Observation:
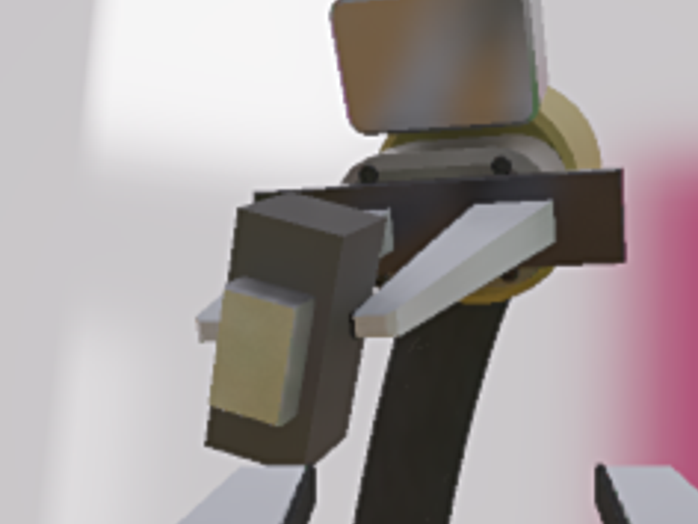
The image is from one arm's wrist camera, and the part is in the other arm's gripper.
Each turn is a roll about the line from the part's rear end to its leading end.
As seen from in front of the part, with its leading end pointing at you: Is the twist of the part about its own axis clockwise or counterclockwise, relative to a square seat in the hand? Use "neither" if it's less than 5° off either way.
clockwise
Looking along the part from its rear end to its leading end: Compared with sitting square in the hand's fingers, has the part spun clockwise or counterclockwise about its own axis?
counterclockwise
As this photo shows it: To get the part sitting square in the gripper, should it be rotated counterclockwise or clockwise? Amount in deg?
17° counterclockwise
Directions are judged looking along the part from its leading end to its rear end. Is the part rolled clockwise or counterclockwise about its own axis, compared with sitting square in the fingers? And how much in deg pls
17° clockwise
